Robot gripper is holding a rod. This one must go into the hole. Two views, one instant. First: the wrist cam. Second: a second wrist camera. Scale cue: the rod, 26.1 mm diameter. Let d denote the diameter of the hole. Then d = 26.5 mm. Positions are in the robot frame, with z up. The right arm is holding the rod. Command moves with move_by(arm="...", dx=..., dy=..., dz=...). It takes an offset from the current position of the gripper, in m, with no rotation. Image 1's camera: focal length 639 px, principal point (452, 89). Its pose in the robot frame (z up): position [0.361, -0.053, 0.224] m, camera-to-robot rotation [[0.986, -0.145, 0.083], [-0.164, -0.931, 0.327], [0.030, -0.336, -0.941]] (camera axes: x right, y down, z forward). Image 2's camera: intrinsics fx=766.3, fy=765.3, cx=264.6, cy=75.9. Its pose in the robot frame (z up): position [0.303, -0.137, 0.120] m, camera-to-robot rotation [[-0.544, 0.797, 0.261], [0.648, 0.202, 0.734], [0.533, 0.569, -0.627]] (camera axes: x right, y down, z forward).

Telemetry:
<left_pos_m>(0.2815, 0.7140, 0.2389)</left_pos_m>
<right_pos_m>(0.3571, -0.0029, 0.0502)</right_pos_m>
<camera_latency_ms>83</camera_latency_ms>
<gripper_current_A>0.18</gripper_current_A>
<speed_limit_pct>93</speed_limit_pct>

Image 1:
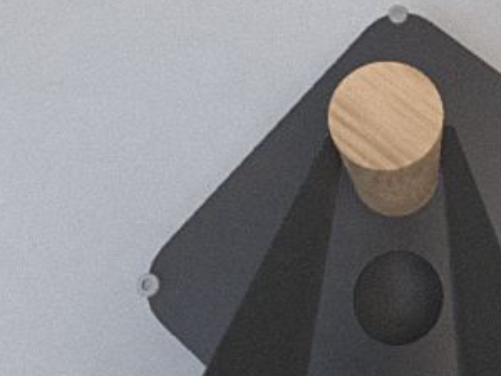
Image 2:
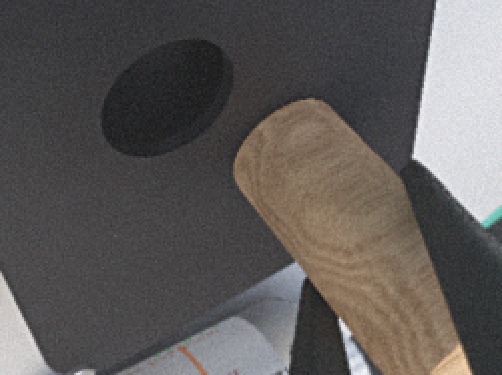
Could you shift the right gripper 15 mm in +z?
move_by(arm="right", dx=0.0000, dy=0.0000, dz=0.0150)
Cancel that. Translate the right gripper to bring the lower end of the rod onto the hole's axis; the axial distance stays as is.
move_by(arm="right", dx=-0.0042, dy=-0.0360, dz=0.0000)
